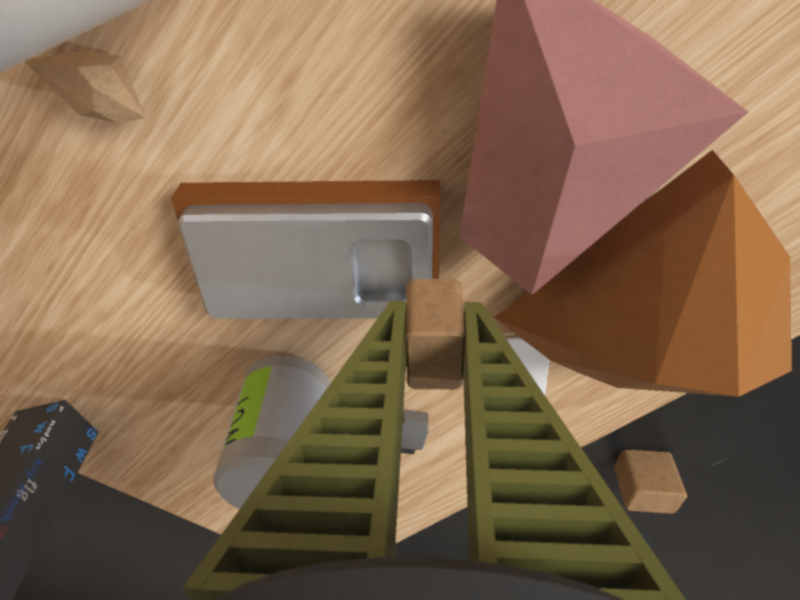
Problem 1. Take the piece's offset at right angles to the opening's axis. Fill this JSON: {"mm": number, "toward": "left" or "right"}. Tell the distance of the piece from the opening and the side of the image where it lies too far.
{"mm": 16.0, "toward": "right"}
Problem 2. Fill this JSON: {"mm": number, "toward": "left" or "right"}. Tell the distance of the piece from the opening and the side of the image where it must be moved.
{"mm": 16.0, "toward": "left"}
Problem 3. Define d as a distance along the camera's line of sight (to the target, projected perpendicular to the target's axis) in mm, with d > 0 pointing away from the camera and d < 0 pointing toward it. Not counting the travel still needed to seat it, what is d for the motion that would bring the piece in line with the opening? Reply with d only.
0.9
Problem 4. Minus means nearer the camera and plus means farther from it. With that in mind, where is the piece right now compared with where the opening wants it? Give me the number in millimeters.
-0.9 mm
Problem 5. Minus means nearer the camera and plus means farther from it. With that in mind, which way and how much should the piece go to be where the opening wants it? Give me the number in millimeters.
+0.9 mm
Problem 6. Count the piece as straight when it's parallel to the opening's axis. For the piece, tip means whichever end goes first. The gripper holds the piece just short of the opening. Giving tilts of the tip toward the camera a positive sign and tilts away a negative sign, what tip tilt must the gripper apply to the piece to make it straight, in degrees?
-3°
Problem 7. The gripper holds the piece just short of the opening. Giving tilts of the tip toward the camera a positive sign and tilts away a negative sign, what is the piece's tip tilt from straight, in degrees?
+3°
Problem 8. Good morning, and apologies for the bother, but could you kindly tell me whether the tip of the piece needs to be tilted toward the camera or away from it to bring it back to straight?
Away
